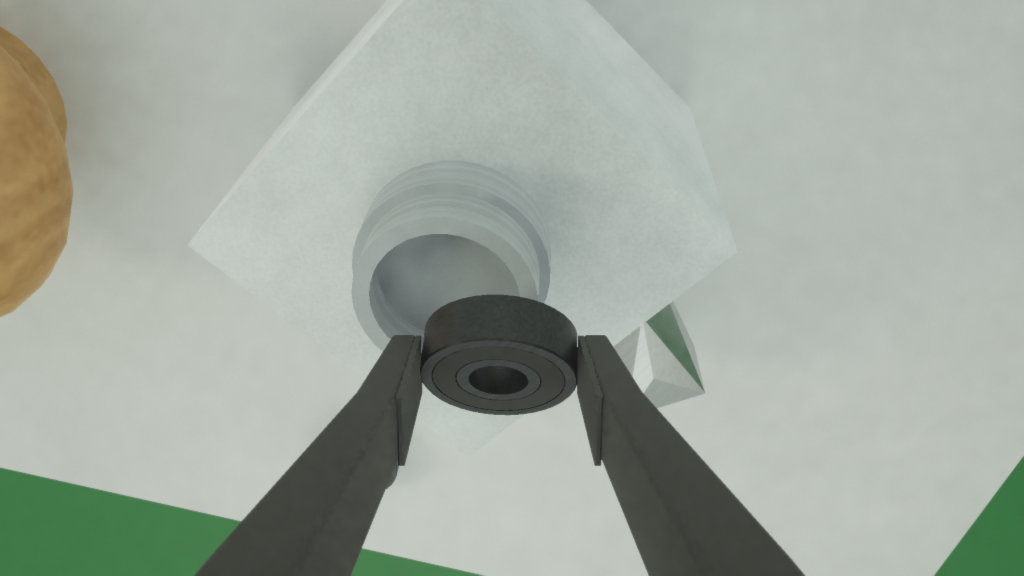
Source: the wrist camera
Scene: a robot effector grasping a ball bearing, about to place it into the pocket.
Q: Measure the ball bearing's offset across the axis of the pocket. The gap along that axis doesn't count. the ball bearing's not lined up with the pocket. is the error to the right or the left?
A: to the right
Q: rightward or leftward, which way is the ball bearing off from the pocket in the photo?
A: rightward
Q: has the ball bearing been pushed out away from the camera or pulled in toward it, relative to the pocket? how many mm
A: pushed out away from the camera, 2 mm
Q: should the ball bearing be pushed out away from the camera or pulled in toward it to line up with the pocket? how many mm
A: pulled in toward the camera, 2 mm
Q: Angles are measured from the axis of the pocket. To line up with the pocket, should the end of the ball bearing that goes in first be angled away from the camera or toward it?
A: away
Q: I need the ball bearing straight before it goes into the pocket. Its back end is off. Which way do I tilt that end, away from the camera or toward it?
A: Toward the camera.
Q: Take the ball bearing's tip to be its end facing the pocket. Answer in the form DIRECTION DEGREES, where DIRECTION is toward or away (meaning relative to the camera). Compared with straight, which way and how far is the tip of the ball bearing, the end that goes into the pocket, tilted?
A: toward 24
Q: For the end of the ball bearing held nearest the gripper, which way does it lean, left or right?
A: right
